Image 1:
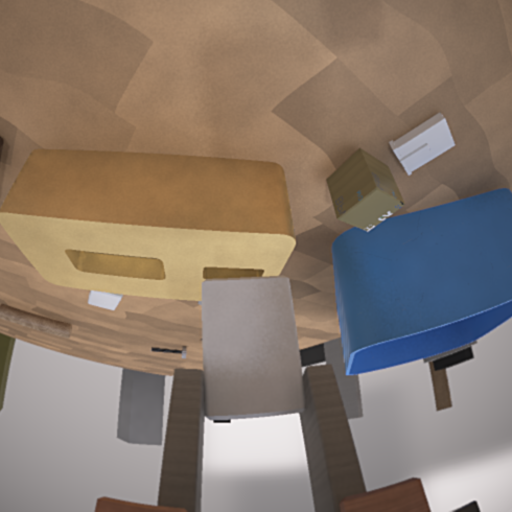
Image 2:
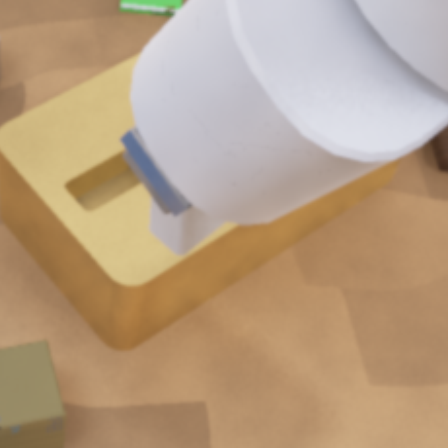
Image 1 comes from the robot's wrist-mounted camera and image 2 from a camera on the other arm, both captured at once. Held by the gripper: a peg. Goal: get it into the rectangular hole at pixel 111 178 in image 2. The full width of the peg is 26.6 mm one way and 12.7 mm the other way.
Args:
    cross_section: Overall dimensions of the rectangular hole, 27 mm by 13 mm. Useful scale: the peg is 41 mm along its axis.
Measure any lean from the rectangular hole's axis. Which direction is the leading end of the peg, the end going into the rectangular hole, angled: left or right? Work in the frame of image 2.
right
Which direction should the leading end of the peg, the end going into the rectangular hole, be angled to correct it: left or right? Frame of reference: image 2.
left
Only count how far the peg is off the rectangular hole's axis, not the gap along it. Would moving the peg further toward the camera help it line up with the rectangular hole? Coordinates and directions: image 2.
No
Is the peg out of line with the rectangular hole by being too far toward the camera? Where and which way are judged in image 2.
Yes
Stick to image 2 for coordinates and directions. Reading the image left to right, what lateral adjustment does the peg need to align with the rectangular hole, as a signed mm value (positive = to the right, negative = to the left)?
-25.7 mm
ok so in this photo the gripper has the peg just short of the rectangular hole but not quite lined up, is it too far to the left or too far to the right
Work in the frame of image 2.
too far to the right
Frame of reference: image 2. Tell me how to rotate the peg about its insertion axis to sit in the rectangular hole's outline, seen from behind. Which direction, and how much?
Clockwise, 5 degrees
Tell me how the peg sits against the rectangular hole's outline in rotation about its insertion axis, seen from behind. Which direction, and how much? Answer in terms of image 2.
Counterclockwise, 5 degrees
